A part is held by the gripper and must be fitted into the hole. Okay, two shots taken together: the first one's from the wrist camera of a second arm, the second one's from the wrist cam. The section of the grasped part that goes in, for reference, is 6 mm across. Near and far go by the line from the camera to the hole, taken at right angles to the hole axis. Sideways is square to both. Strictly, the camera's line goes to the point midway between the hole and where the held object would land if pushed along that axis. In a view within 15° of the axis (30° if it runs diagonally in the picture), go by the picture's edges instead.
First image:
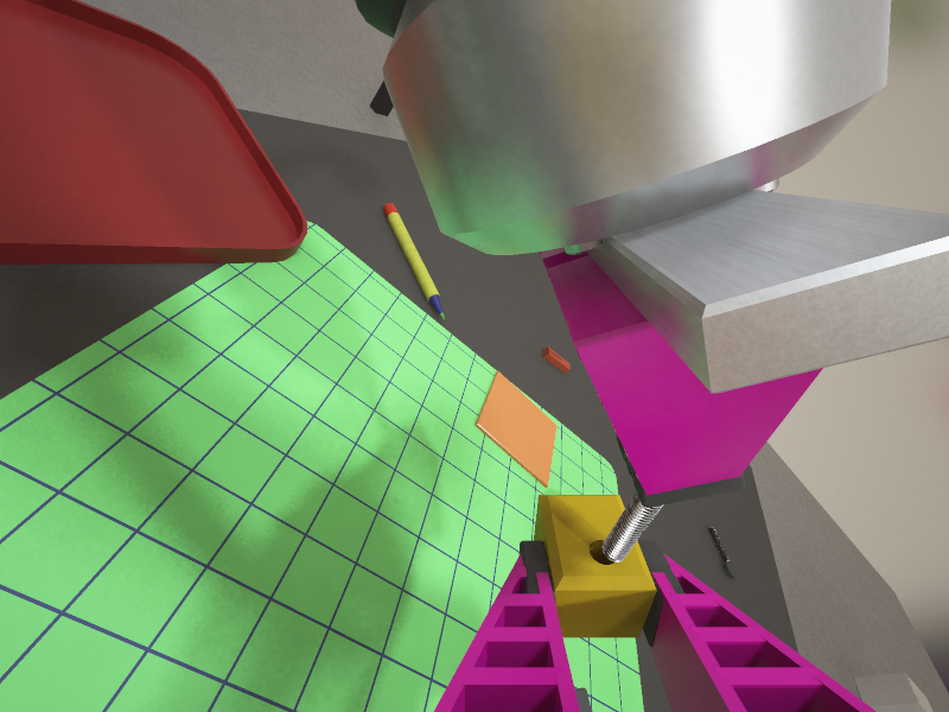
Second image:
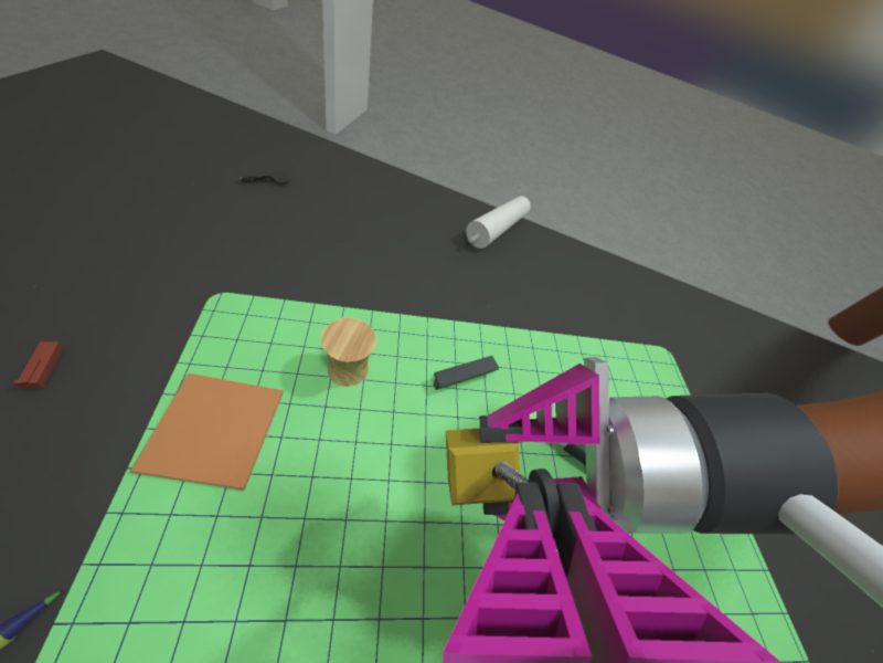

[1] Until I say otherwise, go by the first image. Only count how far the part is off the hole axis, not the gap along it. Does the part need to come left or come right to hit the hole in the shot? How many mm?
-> Left, 2.2 mm

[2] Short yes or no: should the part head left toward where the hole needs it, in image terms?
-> Yes

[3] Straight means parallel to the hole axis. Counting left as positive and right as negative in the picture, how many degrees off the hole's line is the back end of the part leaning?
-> -11°

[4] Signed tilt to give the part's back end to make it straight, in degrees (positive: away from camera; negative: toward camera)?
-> +3°

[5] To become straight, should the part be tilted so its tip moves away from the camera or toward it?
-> It should be tilted so its tip moves toward the camera.

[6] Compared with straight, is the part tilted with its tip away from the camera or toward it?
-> It's tilted with its tip away from the camera.
